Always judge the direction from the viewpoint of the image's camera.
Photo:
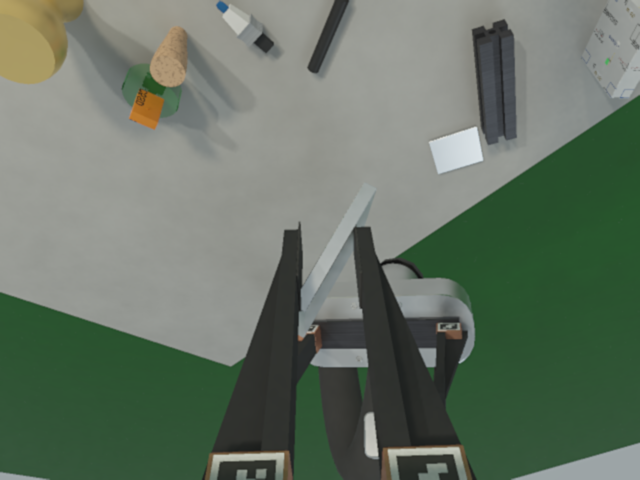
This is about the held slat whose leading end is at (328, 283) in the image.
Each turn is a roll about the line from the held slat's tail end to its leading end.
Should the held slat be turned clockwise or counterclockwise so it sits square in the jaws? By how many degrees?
31° counterclockwise
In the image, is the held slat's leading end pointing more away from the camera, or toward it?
away
